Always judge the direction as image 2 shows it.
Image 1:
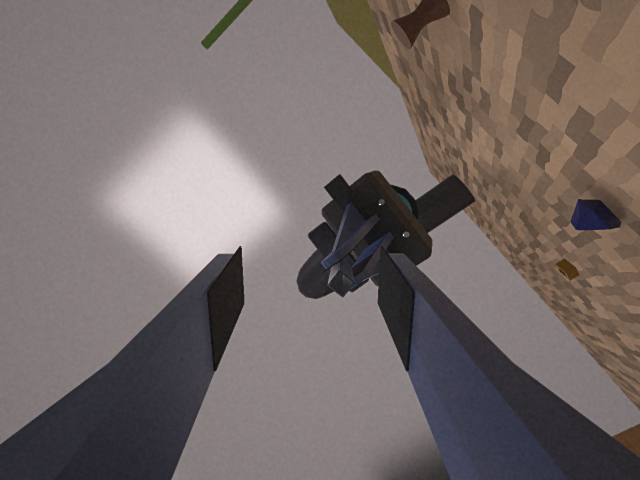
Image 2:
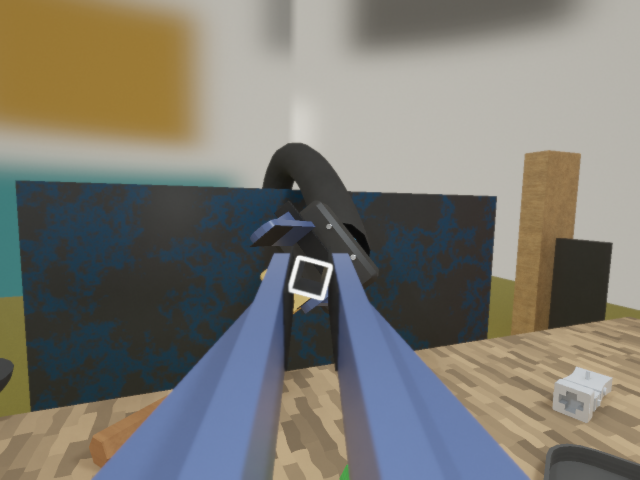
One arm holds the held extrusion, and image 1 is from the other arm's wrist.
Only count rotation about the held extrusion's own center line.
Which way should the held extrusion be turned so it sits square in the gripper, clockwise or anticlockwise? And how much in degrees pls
15° anticlockwise
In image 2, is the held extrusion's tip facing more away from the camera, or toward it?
Away
